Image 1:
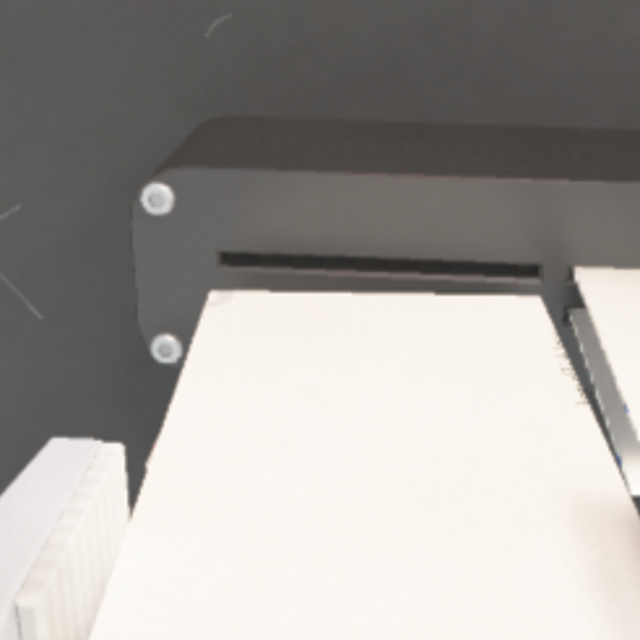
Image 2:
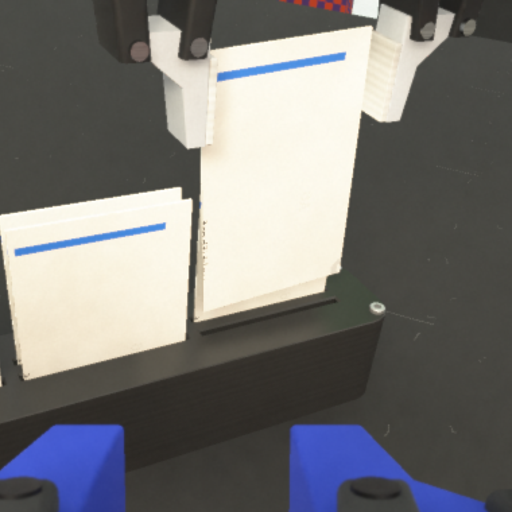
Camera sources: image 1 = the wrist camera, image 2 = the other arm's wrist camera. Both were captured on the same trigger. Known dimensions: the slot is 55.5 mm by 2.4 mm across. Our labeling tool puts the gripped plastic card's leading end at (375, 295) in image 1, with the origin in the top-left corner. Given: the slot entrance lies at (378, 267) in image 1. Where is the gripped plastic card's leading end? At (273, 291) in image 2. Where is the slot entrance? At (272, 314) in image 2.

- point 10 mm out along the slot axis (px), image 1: (375, 290)
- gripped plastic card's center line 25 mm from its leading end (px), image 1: (379, 368)
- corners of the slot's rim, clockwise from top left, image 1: (219, 254), (540, 267), (538, 280), (219, 267)
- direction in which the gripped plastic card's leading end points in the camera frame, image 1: [-0.01, -0.35, 0.94]
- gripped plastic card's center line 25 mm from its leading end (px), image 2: (277, 229)
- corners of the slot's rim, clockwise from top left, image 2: (199, 330), (335, 297), (338, 300), (202, 334)
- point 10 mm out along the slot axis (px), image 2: (275, 291)
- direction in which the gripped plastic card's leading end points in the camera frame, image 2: [-0.01, 0.77, 0.63]
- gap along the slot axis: 9.6 mm
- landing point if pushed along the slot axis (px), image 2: (270, 313)
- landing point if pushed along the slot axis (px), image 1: (377, 273)
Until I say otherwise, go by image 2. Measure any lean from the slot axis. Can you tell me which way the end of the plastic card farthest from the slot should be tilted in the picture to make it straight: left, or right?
Right
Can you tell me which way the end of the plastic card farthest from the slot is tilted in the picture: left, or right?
Left
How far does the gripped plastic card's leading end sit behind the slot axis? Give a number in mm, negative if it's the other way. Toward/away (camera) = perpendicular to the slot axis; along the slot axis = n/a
1.0
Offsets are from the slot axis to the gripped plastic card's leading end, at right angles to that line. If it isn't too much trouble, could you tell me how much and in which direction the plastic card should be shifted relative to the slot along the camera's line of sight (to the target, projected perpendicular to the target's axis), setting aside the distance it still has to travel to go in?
1.0 mm toward the camera
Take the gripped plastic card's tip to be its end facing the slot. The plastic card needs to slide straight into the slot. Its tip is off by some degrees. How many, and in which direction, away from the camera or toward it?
2 degrees, away from the camera.
